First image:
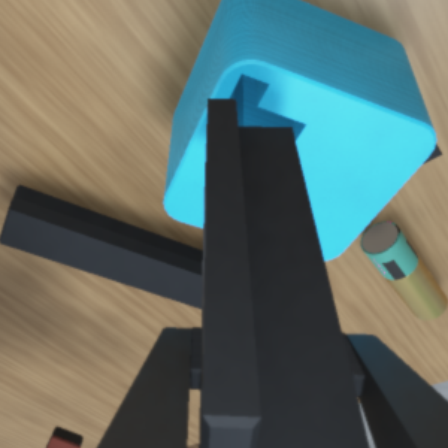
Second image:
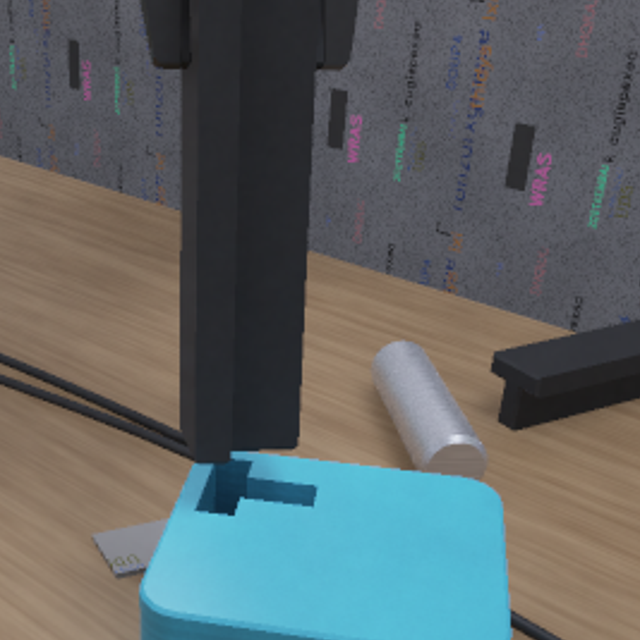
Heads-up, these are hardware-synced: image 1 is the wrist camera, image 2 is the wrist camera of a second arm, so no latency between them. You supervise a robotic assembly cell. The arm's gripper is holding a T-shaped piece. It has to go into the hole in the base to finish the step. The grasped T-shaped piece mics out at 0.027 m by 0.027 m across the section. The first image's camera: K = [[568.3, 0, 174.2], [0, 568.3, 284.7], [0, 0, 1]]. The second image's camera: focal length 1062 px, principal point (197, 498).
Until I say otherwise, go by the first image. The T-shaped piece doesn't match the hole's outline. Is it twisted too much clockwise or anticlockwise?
anticlockwise

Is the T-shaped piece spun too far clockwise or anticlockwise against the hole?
anticlockwise

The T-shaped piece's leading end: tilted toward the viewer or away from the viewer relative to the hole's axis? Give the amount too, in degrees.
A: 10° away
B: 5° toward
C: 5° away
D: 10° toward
A

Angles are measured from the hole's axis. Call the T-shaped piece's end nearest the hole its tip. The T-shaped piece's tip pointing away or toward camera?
away

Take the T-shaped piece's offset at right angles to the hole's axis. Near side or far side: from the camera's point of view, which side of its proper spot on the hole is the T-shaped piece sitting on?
Near side

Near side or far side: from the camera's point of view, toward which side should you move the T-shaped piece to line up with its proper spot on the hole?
Far side

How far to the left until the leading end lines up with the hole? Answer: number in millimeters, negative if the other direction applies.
-4.8
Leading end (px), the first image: (247, 138)
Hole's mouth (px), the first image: (262, 123)
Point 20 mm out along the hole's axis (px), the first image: (264, 161)
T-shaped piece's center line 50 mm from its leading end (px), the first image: (257, 227)
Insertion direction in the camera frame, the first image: [0.06, -0.78, 0.63]
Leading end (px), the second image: (240, 446)
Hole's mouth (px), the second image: (260, 489)
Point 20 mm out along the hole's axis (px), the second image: (264, 418)
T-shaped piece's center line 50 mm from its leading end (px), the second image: (245, 241)
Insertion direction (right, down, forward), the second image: [-0.02, 0.85, 0.52]
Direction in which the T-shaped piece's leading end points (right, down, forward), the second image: [-0.01, 0.93, 0.36]
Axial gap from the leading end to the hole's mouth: 11.4 mm
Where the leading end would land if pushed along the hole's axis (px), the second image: (238, 486)
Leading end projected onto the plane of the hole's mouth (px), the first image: (247, 117)

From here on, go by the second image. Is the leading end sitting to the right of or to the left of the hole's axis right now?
Left

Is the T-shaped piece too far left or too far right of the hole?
left
